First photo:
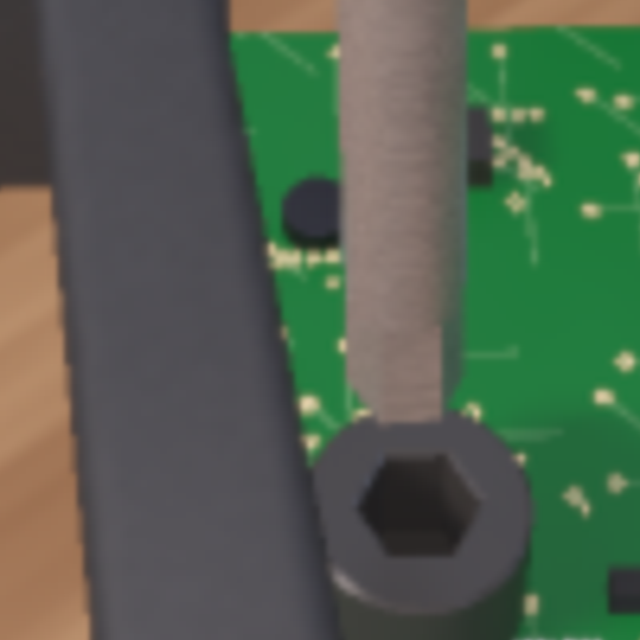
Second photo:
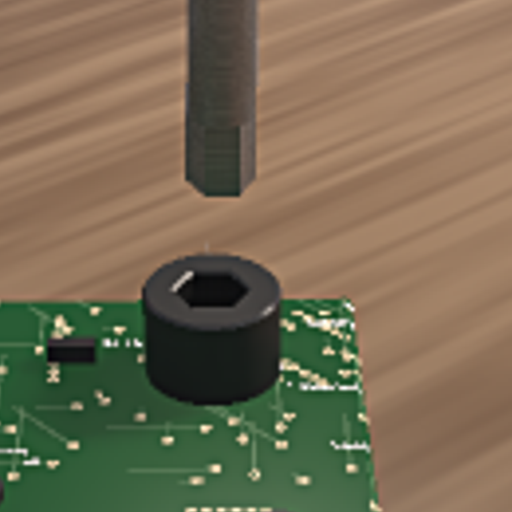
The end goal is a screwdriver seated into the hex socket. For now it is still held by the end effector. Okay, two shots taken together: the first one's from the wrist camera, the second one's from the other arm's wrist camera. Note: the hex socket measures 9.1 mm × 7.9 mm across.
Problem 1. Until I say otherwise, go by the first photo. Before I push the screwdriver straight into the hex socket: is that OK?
No. Tilt the screwdriver's upper end 3° towards the camera, pivoting on its lower end. Roll it 3° clockwise, as seen from its upper end. Move the screwdriver 1.3 mm right. Then slide it straight in.
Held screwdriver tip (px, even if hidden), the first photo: (406, 383)
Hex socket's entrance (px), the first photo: (418, 501)
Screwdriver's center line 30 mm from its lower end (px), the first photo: (402, 69)
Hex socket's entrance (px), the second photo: (211, 288)
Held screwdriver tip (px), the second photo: (220, 183)
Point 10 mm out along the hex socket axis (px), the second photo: (210, 216)
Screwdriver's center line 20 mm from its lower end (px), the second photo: (222, 34)
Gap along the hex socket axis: 14.3 mm
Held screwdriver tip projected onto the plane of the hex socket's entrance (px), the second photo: (222, 287)
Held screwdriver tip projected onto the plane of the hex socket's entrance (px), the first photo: (401, 504)
